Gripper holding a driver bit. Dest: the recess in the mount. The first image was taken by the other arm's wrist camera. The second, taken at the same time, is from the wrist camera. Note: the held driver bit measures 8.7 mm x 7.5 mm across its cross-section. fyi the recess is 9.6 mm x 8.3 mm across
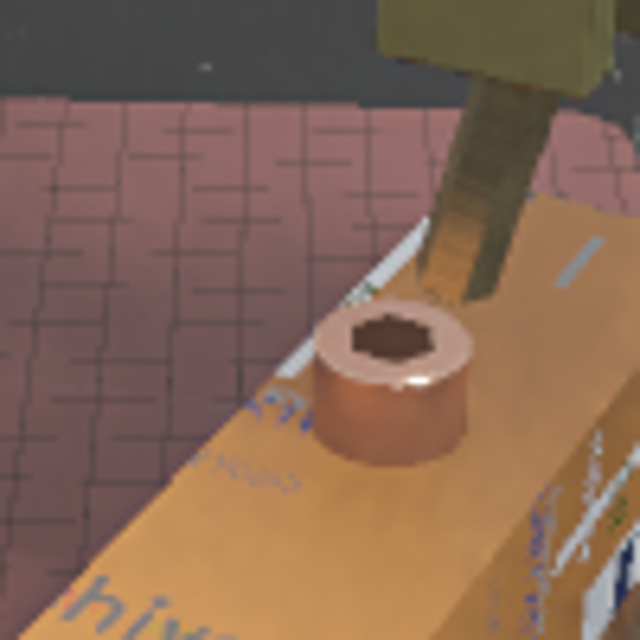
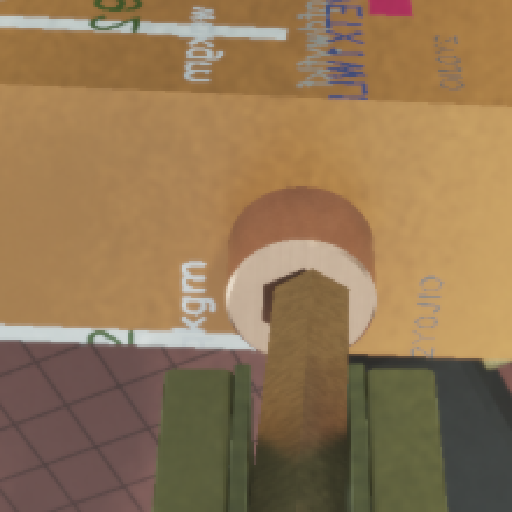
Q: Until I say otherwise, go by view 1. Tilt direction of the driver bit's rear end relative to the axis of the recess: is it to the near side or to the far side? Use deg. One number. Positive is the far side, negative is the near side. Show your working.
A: If it were straight, the driver bit would be seen about 59° from end-on
It's seen about 57° from end-on
Its rear end leans 59 - 57 = 2° to the near side, so its tip points to the far side
=> -2
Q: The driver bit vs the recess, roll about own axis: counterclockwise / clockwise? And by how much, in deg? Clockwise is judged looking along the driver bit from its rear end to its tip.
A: counterclockwise, 3°
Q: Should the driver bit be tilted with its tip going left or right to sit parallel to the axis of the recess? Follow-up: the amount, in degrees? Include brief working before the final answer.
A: Tip at [452, 283]
20 mm back along its center line: [507, 115]
If it were straight, that would be at [464, 105]
The difference has a component of 43.4 px right
At about 10.45 px/mm, that's 43.4 / 10.45 = 4.2 mm
Its rear end leans asin(4.2 / 20) = 12° that way, so its tip points left
=> right, 12°
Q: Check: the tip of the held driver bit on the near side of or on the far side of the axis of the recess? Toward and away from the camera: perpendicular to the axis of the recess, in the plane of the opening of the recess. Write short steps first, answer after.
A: View 1: tip at [452, 283], recess at [392, 338]
View 2: tip at [312, 305], recess at [301, 304]
Let g be the gap along the axis, d the offset away from view 1's camera, and s the offset to the right in view 1
s ≈ 5.7 mm
In view 1 it looks 5.8 mm out along the axis: 0.84 g + 0.54 d - 0.01 s = 5.8
In view 2 it looks 1.1 mm across the axis (right is positive): -0.94 d - 0.34 s = 1.1
Solving: g = 9.1 mm, d = -3.2 mm
=> near side
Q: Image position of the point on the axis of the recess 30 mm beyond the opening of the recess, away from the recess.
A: [406, 77]
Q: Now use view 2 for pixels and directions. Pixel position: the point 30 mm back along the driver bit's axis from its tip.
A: [302, 451]
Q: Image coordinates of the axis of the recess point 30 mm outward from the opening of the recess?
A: [301, 494]
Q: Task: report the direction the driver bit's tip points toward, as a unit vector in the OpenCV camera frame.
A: [0.04, -0.51, 0.86]
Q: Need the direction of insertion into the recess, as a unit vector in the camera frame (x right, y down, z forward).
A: [0.01, -0.68, 0.74]
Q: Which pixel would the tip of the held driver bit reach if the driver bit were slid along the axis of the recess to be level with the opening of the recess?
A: [311, 254]
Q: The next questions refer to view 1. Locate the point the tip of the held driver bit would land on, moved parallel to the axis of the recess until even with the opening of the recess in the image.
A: [447, 359]
